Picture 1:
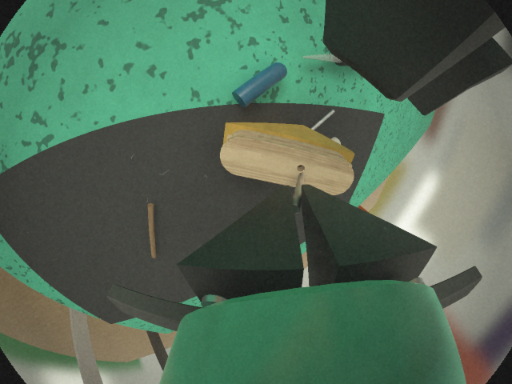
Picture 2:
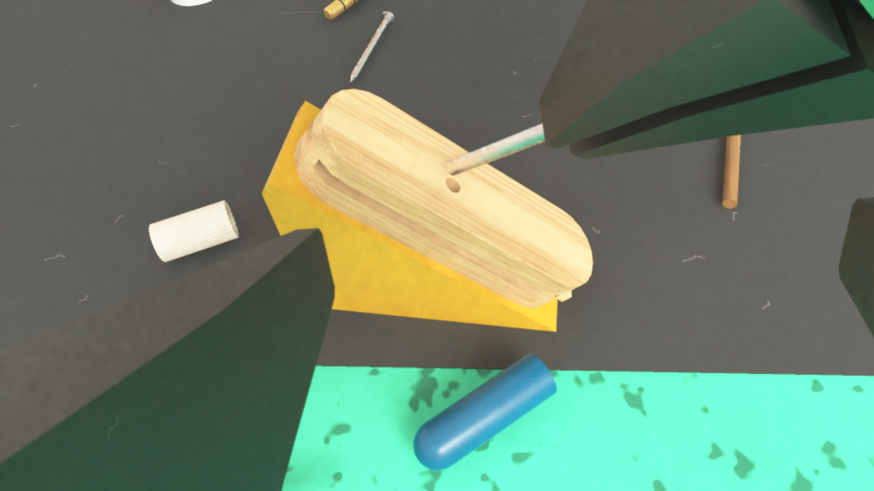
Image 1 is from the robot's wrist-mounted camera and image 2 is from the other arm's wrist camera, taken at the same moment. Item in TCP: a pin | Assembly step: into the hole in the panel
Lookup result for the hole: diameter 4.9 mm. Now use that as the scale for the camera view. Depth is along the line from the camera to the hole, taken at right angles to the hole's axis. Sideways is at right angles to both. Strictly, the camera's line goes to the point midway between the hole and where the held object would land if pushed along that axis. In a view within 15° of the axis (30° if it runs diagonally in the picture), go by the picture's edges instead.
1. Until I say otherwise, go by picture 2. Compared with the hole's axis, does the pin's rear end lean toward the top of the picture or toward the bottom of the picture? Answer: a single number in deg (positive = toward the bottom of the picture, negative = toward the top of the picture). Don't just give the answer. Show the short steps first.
Tip at [451, 168]
30 mm back along its center line: [538, 134]
If it were straight, that would be at [521, 105]
The difference has a component of 32.6 px toward the bottom of the picture
At about 4.09 px/mm, that's 32.6 / 4.09 = 8.0 mm
Its rear end leans asin(8.0 / 30) = 15° that way, so its tip points toward the top of the picture
So: 15

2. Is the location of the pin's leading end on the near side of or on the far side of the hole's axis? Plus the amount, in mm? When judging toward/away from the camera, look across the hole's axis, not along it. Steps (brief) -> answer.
Picture 2: tip at [451, 168], hole at [453, 184]
Picture 1: tip at [301, 175], hole at [300, 168]
Let g be the gap along the axis, d the offset away from picture 2's camera, and s the offset downward in picture 2
s ≈ -3.8 mm
In picture 2 it looks 2.4 mm out along the axis: 0.75 g + 0.66 d + 0.01 s = 2.4
In picture 1 it looks -0.5 mm across the axis (right is positive): -0.84 d - 0.54 s = -0.5
Solving: g = 0.6 mm, d = 3.0 mm
So: far side, 3.0 mm
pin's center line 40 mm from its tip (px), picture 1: [296, 201]
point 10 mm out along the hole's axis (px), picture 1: [302, 176]
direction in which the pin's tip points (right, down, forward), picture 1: [0.28, -0.38, 0.88]
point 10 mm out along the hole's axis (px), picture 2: [475, 166]
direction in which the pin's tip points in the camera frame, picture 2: [-0.70, 0.20, 0.69]
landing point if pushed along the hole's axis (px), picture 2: [450, 169]
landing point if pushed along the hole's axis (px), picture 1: [301, 175]

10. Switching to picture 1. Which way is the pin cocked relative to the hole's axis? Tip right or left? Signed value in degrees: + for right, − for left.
7

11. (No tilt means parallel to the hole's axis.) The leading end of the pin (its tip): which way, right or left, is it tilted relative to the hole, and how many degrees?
Right, 7°
